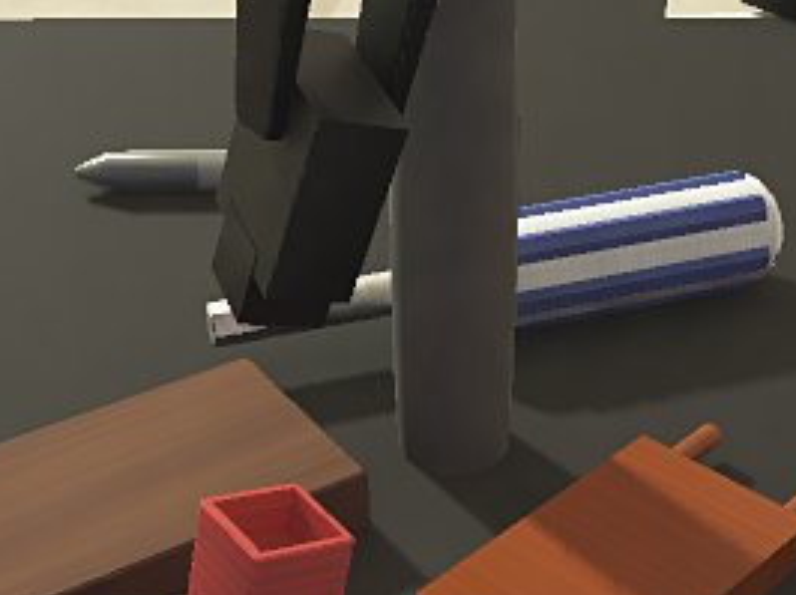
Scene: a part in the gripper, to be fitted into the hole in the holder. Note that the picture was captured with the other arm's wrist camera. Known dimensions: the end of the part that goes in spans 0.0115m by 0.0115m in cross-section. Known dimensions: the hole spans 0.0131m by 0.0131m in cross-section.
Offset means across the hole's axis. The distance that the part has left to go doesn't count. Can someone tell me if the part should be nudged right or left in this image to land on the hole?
It should be nudged right.
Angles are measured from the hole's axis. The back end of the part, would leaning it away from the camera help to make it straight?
Yes
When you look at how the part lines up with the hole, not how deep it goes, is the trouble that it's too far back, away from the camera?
Yes
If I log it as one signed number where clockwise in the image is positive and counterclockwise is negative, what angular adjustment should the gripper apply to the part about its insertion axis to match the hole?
-11.5°
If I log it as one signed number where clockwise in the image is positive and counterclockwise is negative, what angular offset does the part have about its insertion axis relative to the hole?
11.5°
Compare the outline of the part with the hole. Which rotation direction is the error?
Clockwise
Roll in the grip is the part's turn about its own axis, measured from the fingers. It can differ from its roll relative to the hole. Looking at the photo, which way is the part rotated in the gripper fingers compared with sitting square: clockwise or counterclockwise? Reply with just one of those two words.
clockwise
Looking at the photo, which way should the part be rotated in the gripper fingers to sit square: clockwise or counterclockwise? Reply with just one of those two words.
counterclockwise
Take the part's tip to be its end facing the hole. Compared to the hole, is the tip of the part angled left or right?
Left.
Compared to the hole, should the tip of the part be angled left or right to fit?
Right.
